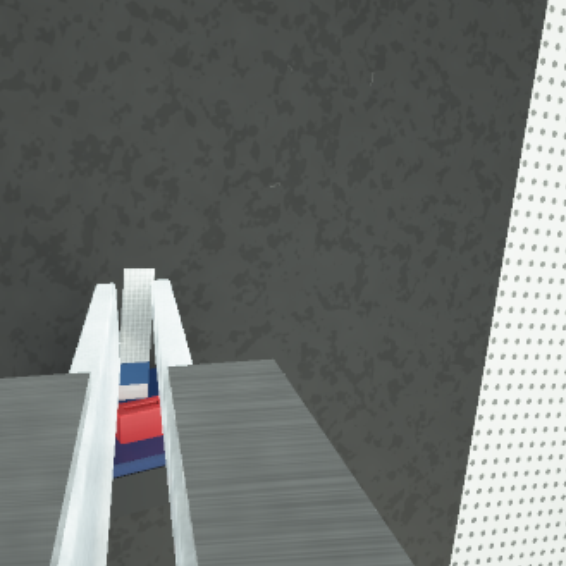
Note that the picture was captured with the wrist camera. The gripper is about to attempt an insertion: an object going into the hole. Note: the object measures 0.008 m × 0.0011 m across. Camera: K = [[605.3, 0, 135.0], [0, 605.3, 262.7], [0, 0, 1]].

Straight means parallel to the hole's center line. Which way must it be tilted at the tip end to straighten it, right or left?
right
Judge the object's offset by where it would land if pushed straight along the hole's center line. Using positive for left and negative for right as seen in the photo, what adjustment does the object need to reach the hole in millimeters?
-2.3 mm
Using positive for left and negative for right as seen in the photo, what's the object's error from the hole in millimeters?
+2.3 mm
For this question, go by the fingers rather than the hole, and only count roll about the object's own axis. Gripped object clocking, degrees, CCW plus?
+17°
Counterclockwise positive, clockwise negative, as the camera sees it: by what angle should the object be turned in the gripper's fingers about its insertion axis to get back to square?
-17°
